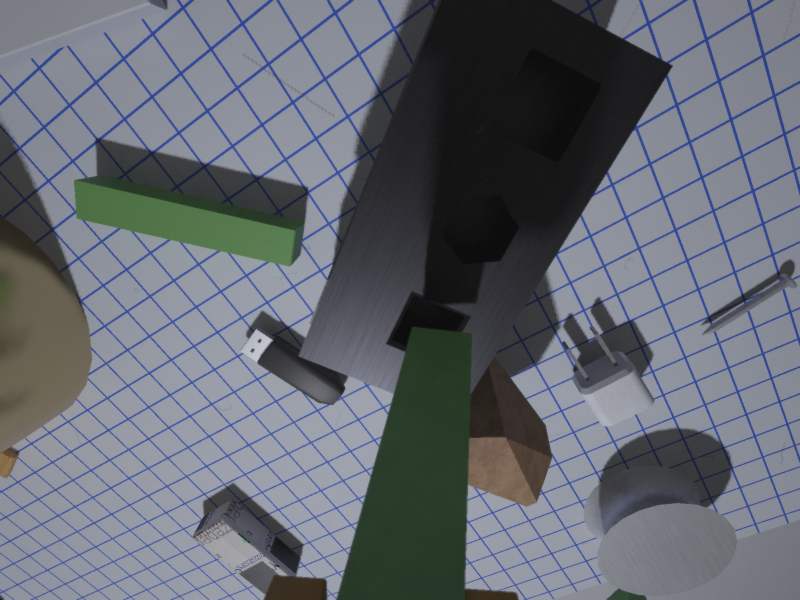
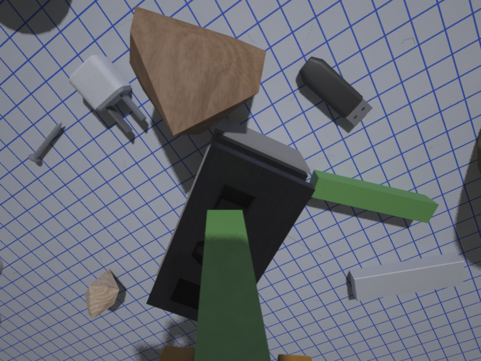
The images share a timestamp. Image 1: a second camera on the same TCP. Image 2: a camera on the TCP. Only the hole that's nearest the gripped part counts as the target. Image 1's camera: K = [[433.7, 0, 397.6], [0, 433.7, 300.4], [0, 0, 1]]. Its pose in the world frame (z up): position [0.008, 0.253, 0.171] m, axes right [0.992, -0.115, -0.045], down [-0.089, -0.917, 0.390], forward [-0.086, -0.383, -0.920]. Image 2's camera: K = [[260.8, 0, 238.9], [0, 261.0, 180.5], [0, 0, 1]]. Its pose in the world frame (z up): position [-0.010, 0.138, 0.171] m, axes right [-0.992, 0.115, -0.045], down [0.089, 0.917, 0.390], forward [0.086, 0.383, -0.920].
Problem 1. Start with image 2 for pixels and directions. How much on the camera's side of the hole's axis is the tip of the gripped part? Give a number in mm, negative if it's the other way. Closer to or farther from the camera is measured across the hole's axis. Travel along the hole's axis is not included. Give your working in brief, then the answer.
Image 2: leading end at (224, 224), hole at (233, 206)
Image 1: leading end at (439, 354), hole at (427, 330)
Let g be the gap along the axis, d the offset away from image 2's camera, and s the offset to the right in image 2
s ≈ -2.6 mm
In image 2 it looks 8.3 mm out along the axis: 0.48 g + 0.88 d + 0.02 s = 8.3
In image 1 it looks 6.1 mm out along the axis: 0.45 g - 0.87 d - 0.19 s = 6.1
Solving: g = 15.0 mm, d = 1.3 mm
So: -1.3
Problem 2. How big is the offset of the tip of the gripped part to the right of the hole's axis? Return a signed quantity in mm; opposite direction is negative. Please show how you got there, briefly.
Leading end at (224, 224), hole at (233, 206)
Gap along the axis ≈ 14.9 mm
Pushed straight in, it lands at (227, 207)
Its miss has a component of 5.4 px to the left
Scale that way ≈ 2.08 px/mm
Offset = 5.4 / 2.08 = 2.6 mm
So: -2.6
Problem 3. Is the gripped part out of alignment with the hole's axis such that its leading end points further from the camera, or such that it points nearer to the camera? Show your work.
Leading end at (224, 224)
50 mm back along its center line: (228, 324)
If it were straight, that would be at (205, 331)
The difference has a component of 9.8 px nearer to the camera
At about 2.76 px/mm, that's 9.8 / 2.76 = 3.6 mm
Its back end leans asin(3.6 / 50) = 4° that way, so its leading end points further from the camera
So: Further
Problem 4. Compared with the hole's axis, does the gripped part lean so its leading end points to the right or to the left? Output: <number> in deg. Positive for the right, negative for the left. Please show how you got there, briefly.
Leading end at (224, 224)
50 mm back along its center line: (228, 324)
If it were straight, that would be at (205, 331)
The difference has a component of 21.9 px to the right
At about 3.97 px/mm, that's 21.9 / 3.97 = 5.5 mm
Its back end leans asin(5.5 / 50) = 6° that way, so its leading end points to the left
So: -6
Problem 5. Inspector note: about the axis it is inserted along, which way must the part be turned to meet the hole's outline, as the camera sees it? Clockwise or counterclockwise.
clockwise
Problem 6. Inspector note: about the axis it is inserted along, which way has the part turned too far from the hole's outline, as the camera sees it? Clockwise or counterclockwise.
counterclockwise
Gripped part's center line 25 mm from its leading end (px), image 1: (429, 421)
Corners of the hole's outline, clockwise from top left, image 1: (413, 296), (465, 318), (440, 362), (391, 342)
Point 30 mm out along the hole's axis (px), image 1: (430, 391)
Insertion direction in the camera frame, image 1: [0.05, -0.39, 0.92]
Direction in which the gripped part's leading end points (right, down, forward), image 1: [0.16, -0.43, 0.89]
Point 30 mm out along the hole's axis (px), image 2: (227, 244)
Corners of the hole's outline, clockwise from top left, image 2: (224, 186), (255, 199), (241, 225), (211, 213)
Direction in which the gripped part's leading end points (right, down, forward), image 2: [-0.08, -0.34, 0.94]
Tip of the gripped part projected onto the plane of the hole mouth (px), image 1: (437, 327)
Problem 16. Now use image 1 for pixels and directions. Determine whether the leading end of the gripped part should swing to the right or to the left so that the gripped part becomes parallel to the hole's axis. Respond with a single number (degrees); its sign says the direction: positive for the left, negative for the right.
+7
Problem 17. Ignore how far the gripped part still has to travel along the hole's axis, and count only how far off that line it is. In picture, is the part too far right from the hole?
Yes
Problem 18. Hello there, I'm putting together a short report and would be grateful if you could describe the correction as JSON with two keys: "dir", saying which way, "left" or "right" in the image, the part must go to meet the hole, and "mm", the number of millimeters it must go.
{"dir": "left", "mm": 2.8}
